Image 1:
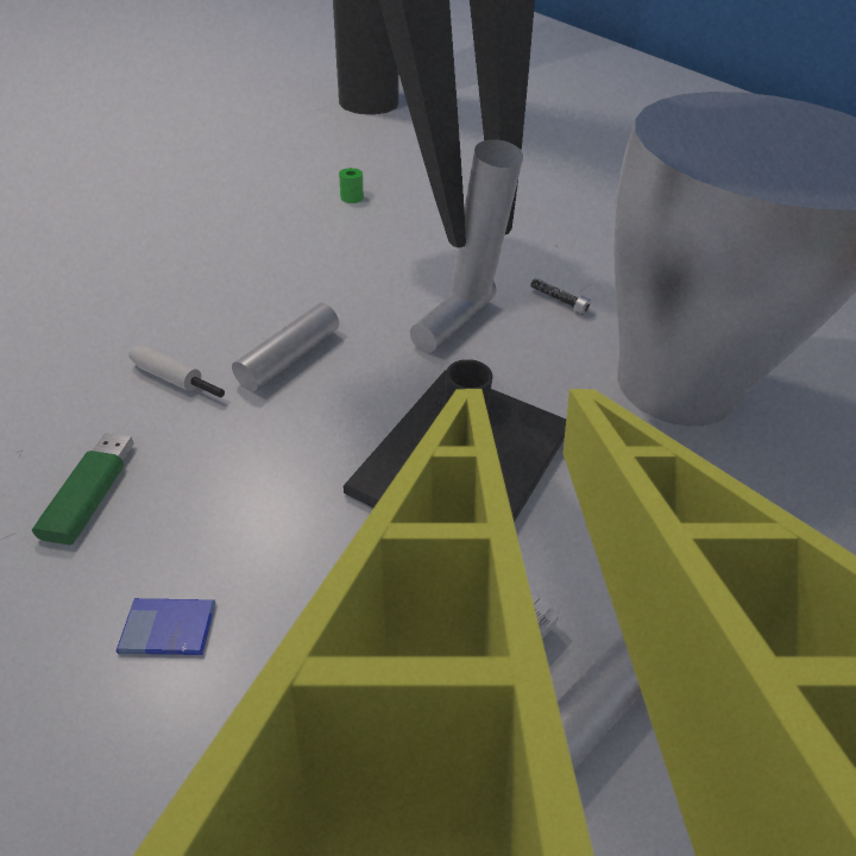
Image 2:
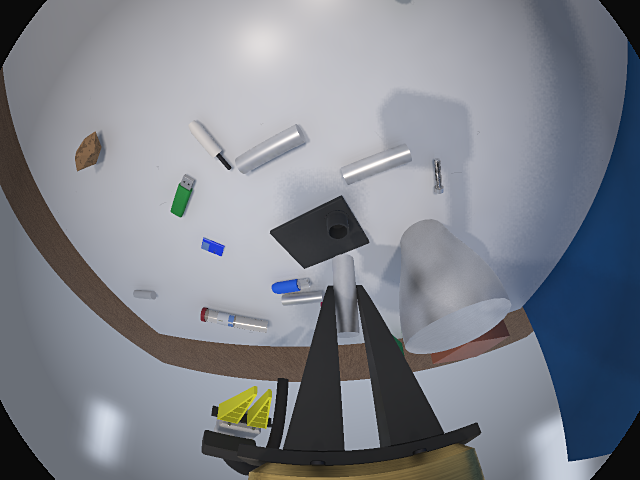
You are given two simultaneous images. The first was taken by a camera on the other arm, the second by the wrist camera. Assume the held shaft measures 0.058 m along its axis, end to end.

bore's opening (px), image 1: [469, 374]
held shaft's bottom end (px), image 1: [471, 287]
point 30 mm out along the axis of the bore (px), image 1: [475, 318]
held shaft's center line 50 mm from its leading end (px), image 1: [494, 174]
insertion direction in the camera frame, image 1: [-0.03, 0.70, 0.72]
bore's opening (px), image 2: [338, 232]
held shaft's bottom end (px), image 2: [343, 260]
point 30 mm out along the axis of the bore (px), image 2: [340, 256]
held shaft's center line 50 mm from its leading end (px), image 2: [346, 323]
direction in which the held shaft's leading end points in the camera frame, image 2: [0.00, -0.77, 0.64]
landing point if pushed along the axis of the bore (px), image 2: [339, 226]
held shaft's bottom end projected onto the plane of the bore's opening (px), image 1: [463, 365]

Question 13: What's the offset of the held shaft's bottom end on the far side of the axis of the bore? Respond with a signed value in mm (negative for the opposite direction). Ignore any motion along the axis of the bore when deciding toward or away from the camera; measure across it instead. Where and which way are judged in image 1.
6

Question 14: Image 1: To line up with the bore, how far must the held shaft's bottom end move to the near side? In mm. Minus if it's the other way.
6

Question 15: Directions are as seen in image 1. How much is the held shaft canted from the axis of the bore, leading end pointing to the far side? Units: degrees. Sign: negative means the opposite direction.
7

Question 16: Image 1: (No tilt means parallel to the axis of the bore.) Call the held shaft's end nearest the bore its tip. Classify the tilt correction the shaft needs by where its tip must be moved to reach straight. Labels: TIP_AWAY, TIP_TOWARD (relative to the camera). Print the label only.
TIP_TOWARD

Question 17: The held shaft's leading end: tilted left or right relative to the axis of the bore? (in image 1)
left

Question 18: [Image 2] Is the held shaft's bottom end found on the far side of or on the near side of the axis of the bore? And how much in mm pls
near side, 6 mm
